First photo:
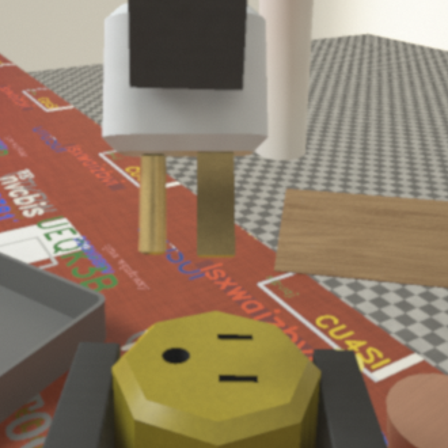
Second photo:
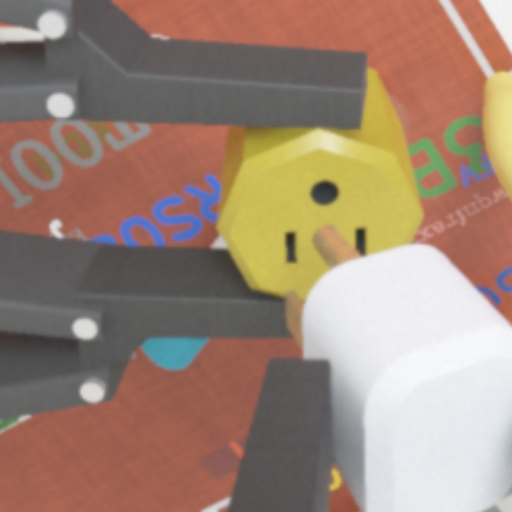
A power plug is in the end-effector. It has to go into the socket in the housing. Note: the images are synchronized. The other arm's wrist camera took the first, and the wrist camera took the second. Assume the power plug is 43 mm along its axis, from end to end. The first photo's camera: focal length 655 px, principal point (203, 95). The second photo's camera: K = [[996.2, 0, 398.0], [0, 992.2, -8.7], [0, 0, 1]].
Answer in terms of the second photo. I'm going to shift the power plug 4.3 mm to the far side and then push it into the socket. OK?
No. Tilt the power plug's rear end 20° left, pivoting on its leading end. Then make that move, and push it straight in.
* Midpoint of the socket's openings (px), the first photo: (208, 356)
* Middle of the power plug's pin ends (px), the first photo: (186, 253)
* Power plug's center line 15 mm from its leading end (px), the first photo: (186, 167)
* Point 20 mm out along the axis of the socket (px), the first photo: (210, 253)
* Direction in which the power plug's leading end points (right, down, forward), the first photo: [0.00, 0.99, -0.15]
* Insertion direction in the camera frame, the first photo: [-0.02, 0.98, 0.20]
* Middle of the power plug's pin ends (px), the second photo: (325, 268)
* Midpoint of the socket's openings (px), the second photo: (325, 221)
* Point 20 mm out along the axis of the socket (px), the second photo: (330, 289)
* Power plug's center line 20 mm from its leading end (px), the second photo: (379, 340)
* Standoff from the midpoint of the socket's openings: 20.2 mm
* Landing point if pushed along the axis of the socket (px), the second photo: (321, 201)
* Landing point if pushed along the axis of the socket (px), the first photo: (184, 357)
